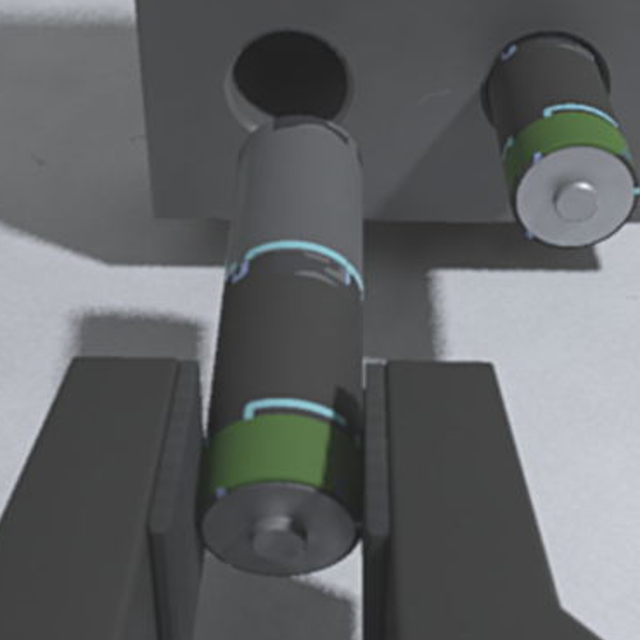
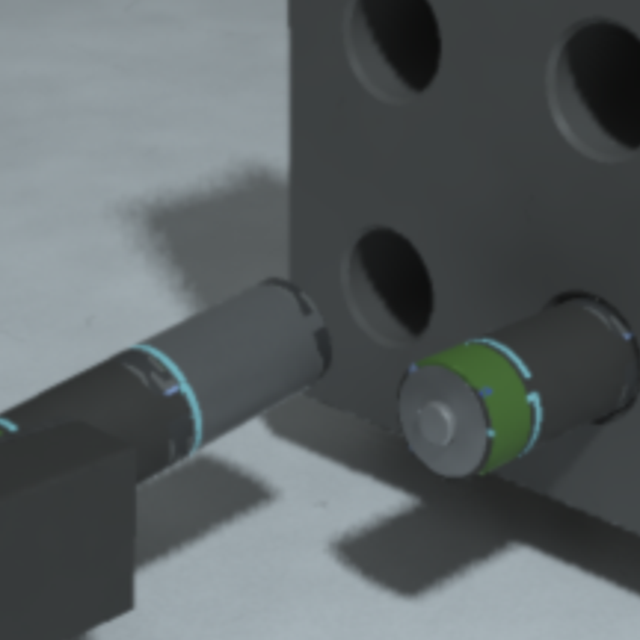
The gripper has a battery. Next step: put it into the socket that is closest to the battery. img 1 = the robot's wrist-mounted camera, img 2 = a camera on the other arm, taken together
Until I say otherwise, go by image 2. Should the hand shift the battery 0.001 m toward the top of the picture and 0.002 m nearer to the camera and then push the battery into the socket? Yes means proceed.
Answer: No. That move goes the wrong way. Swing the battery's rear end 7° toward the top of the picture and 4° nearer to the camera, pivoting on its leading end. Shift the battery 0.001 m toward the top of the picture and 0.002 m further from the camera. Then push it straight in.
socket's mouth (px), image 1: [289, 87]
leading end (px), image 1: [300, 163]
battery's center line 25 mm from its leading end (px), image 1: [291, 319]
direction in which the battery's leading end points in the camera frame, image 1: [0.01, -0.64, 0.77]
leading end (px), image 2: [292, 330]
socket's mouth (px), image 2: [386, 287]
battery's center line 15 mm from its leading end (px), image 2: [200, 379]
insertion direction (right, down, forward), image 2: [0.67, -0.28, 0.69]
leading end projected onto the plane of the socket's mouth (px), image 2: [398, 291]
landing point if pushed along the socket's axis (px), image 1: [306, 87]
